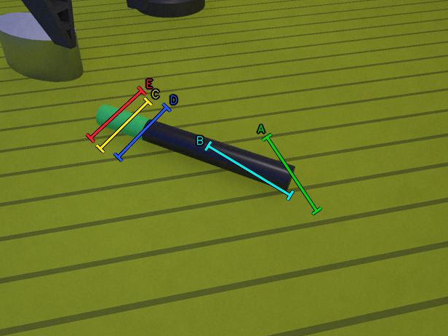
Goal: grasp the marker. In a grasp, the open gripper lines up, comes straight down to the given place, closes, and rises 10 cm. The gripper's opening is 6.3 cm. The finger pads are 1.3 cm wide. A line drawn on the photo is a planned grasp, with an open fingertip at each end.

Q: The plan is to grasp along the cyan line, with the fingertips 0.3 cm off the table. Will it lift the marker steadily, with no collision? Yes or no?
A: No
